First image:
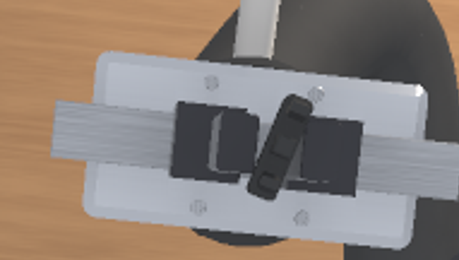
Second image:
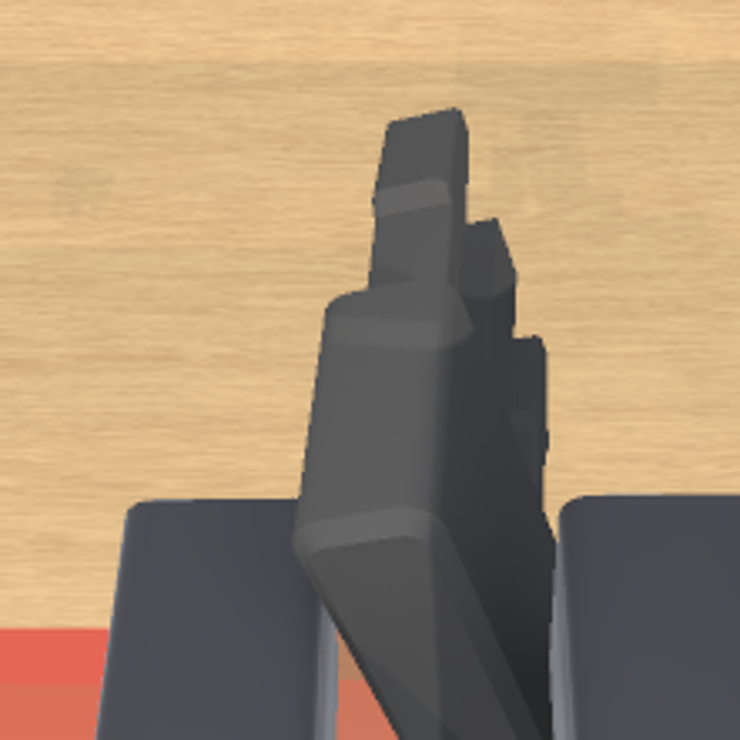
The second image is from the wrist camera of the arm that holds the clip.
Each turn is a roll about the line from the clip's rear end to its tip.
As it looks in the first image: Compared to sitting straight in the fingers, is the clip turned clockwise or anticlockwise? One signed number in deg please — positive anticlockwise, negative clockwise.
-17

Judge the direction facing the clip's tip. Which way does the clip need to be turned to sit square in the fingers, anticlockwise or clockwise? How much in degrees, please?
anticlockwise, 17°
